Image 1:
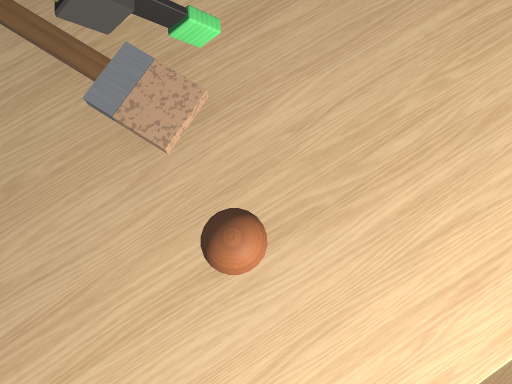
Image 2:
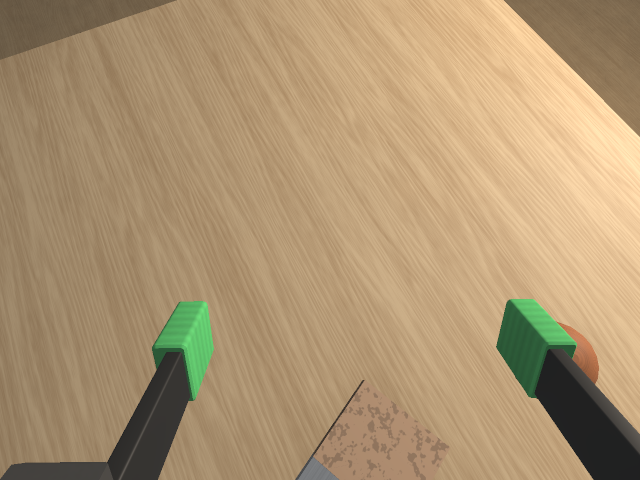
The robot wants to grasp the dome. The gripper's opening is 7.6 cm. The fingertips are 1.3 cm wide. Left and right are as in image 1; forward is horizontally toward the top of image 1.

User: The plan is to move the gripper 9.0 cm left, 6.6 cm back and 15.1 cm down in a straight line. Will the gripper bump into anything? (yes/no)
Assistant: yes
